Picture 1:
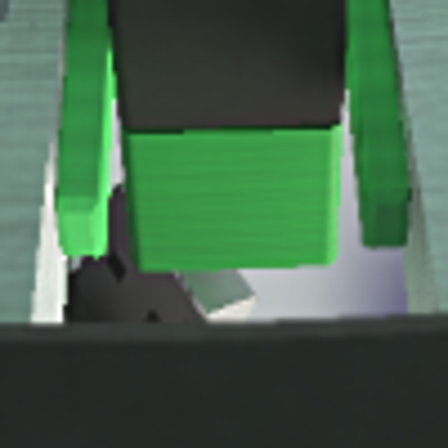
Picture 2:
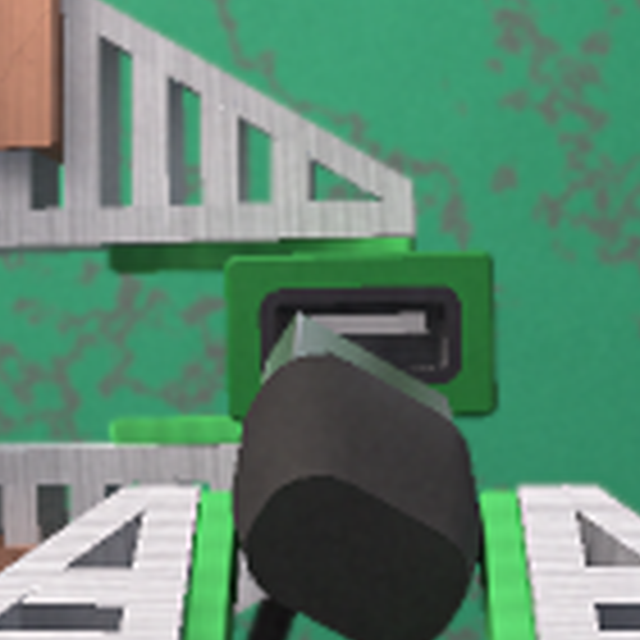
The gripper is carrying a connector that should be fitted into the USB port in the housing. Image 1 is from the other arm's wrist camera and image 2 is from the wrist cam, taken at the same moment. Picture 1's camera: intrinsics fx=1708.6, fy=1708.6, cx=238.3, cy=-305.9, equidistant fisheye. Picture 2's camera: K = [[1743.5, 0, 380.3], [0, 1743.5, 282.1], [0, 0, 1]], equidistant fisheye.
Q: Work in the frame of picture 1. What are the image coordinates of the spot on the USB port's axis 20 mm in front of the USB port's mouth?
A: (236, 325)
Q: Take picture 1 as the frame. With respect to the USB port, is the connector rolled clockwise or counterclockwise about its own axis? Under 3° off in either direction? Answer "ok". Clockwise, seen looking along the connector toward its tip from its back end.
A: Clockwise
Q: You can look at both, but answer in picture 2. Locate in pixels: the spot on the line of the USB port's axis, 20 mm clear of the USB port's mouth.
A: (358, 331)
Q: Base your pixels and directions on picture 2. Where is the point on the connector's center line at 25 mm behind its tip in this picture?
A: (357, 534)
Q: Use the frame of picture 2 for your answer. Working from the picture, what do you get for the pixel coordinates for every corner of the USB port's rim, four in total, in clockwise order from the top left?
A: (274, 304), (445, 300), (447, 368), (275, 373)
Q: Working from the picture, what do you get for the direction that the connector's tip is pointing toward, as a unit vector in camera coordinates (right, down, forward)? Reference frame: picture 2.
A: [-0.01, -0.28, 0.96]
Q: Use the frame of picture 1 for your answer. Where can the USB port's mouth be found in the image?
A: (231, 148)
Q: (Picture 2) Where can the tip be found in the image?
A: (357, 381)
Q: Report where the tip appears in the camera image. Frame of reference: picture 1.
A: (186, 239)
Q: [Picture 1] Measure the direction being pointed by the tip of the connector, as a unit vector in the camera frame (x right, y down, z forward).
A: [0.31, -0.79, -0.53]
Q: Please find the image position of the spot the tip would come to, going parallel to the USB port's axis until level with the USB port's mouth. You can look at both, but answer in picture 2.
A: (358, 380)
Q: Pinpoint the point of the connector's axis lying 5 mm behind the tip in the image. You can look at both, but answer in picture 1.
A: (165, 280)
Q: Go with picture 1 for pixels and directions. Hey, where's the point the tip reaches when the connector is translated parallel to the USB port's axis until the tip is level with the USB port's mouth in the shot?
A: (181, 152)
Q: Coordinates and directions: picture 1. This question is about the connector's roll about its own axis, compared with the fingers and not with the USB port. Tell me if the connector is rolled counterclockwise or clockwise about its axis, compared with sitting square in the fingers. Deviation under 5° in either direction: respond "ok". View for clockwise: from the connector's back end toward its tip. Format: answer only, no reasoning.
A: Clockwise
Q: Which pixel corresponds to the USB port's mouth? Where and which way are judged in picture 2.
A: (360, 336)
